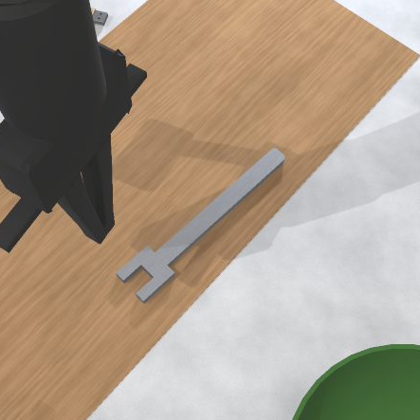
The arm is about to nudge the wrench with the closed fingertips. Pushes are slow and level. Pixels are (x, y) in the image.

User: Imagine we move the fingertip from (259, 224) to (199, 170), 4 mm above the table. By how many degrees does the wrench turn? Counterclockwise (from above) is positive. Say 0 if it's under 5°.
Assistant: 33
